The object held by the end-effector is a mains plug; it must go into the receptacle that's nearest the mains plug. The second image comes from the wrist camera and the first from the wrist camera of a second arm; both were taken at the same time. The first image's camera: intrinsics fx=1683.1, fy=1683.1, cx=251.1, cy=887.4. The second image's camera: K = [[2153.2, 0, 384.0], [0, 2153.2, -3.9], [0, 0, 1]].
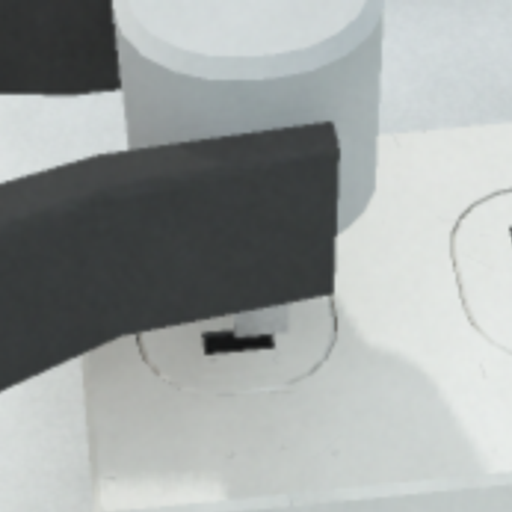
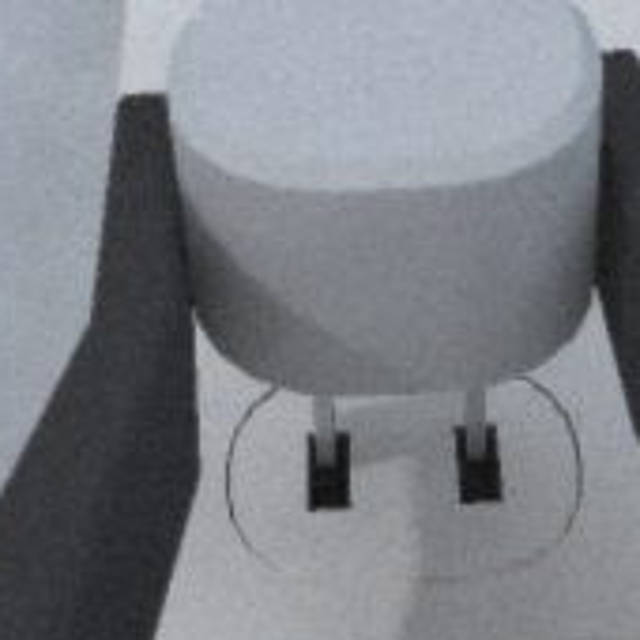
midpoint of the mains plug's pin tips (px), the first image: (255, 294)
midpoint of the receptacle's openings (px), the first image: (232, 302)
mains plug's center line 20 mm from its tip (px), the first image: (250, 153)
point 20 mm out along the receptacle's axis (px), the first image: (226, 162)
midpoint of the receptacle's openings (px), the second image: (403, 466)
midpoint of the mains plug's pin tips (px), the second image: (400, 436)
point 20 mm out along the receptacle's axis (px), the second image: (396, 300)
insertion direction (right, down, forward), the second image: [0.03, 0.79, 0.61]
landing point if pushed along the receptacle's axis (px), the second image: (400, 441)
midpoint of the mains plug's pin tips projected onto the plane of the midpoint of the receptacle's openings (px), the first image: (255, 299)
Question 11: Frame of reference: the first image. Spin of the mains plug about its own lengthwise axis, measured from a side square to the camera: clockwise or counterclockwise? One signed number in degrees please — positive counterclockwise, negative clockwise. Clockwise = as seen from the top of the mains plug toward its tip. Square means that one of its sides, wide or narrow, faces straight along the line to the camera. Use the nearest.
4.9
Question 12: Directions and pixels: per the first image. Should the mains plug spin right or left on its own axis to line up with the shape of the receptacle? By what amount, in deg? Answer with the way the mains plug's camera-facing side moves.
0.0°
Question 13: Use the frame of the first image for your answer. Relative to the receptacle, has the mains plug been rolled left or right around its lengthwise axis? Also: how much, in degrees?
0.0°
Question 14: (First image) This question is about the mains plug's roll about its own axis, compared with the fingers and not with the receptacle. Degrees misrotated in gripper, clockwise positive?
+4.1°
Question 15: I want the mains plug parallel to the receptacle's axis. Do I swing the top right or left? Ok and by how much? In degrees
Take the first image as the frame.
0.0°
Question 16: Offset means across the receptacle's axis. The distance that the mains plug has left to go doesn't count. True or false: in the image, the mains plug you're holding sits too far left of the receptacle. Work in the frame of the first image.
False
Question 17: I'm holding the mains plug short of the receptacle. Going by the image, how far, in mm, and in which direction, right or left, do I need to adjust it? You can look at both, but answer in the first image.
2.7 mm, left
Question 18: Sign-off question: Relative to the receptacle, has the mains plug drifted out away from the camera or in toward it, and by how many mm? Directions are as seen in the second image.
Out away from the camera, 2.7 mm
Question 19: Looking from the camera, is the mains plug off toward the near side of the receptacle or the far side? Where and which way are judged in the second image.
Far side
